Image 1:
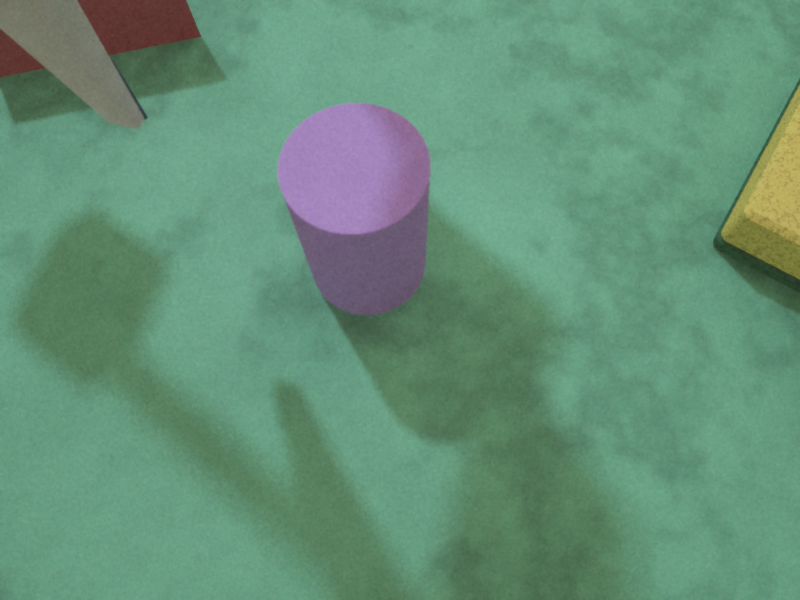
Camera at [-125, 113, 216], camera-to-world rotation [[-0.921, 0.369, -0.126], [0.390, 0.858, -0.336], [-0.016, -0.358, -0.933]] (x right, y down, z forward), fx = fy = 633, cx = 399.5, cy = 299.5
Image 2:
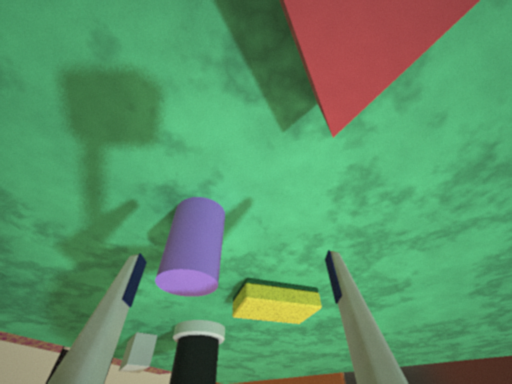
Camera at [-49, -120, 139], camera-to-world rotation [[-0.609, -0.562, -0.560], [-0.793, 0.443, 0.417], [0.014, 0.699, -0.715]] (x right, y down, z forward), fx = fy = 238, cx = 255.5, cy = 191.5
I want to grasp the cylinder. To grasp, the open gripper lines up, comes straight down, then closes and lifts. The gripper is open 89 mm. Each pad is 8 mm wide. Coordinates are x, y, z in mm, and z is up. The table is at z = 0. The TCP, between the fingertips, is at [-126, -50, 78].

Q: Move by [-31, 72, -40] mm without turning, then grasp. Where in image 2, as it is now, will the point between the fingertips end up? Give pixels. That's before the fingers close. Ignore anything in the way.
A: [196, 257]

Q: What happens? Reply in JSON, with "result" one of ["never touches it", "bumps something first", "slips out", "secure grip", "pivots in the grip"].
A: {"result": "secure grip"}

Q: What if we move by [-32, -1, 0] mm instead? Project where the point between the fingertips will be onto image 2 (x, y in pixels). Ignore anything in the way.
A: [273, 278]

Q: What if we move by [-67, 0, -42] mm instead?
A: [294, 243]
